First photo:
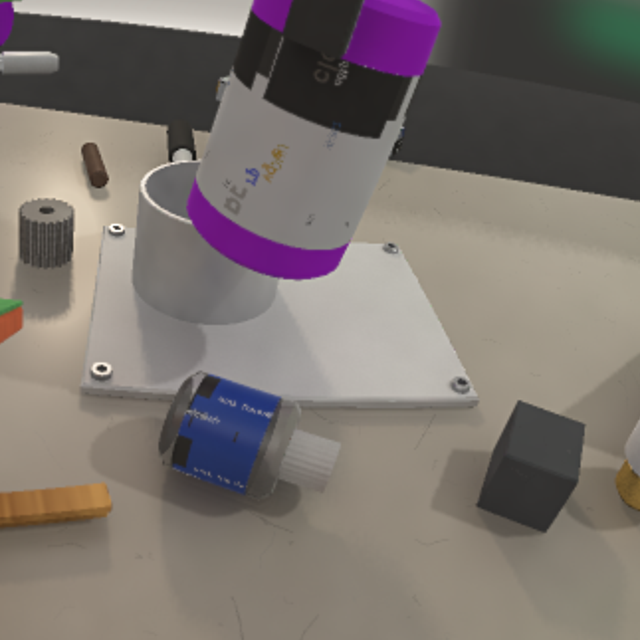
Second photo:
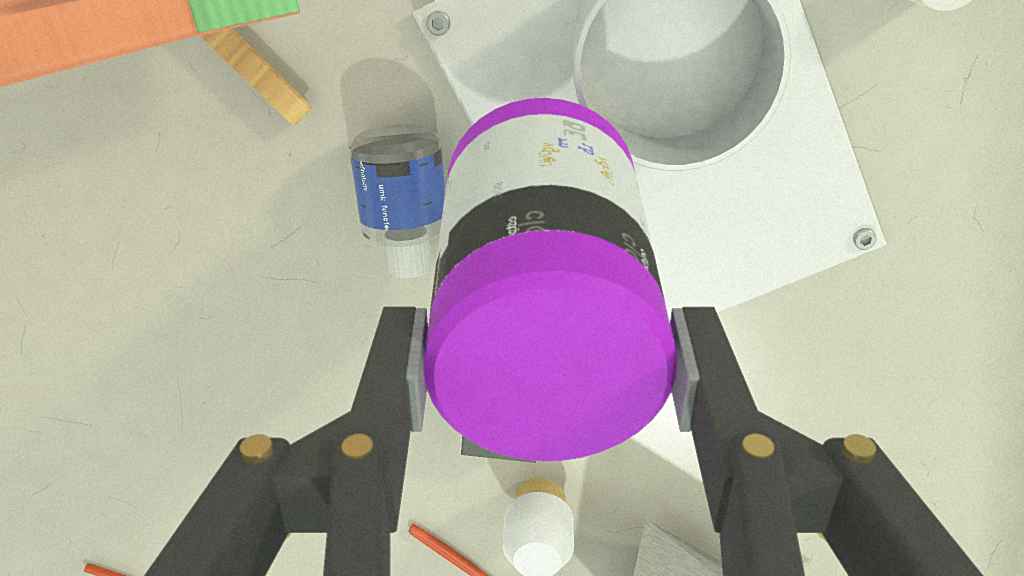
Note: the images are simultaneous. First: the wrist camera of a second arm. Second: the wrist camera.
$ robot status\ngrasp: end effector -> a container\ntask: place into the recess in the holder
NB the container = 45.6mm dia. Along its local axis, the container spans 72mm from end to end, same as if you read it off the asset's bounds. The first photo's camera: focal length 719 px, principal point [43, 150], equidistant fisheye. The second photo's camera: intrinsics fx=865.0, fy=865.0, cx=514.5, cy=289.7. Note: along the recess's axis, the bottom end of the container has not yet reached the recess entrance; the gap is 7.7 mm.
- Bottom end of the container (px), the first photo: [262, 233]
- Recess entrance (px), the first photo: [217, 191]
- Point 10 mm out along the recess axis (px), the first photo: [221, 163]
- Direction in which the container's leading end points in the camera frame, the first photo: [-0.21, 0.87, 0.44]
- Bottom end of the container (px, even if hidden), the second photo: [540, 181]
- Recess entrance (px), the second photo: [681, 67]
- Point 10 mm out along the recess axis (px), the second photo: [686, 76]
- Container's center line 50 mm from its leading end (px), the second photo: [546, 305]
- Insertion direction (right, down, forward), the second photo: [0.05, -0.43, 0.90]
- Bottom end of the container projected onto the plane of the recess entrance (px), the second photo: [541, 171]
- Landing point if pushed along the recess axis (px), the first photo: [258, 257]
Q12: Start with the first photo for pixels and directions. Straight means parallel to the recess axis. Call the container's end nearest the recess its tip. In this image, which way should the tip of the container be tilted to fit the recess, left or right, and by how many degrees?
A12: Right, 11.5 degrees
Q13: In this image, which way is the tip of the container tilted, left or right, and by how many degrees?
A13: Left, 11.5 degrees
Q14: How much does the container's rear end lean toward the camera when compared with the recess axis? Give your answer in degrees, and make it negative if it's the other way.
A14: 0.4
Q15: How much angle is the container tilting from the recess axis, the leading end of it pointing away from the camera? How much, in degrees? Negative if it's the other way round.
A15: 0.4
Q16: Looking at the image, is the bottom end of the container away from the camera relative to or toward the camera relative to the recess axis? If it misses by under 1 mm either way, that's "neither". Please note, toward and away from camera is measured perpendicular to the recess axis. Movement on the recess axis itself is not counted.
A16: Toward
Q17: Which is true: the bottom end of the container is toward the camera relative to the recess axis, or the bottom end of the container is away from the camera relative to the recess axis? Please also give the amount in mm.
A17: Toward, 39.3 mm
